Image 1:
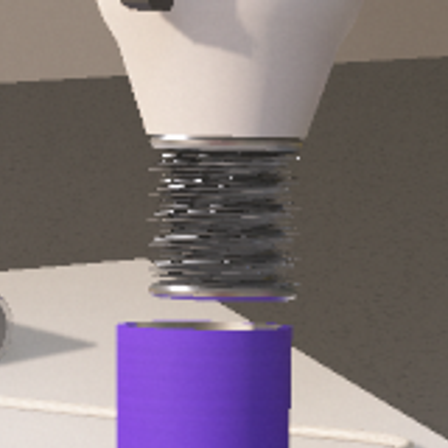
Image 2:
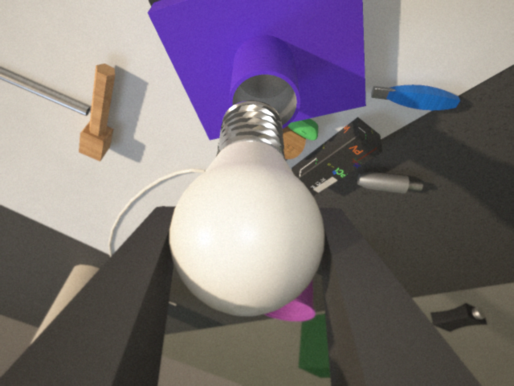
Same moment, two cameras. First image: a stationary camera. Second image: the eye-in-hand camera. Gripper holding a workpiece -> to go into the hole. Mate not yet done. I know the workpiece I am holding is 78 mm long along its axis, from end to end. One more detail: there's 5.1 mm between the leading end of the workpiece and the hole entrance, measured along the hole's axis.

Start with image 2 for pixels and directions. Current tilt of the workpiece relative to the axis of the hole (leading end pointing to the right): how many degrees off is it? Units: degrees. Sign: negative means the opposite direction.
0
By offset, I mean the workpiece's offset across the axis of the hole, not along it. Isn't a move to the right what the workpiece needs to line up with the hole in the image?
Yes
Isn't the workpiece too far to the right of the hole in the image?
No
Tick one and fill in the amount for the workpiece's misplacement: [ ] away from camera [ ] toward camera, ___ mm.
Away from camera, 6.8 mm
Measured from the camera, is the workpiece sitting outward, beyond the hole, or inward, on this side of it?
Outward
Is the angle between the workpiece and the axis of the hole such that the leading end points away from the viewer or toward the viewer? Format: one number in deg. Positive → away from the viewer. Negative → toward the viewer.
-1
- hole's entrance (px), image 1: (204, 325)
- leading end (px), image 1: (223, 297)
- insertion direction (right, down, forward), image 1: [-0.01, 0.98, 0.22]
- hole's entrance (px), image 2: (264, 104)
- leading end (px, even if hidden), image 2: (251, 125)
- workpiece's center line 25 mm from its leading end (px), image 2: (250, 166)
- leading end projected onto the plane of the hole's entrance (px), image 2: (252, 118)
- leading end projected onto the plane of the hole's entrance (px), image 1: (222, 328)
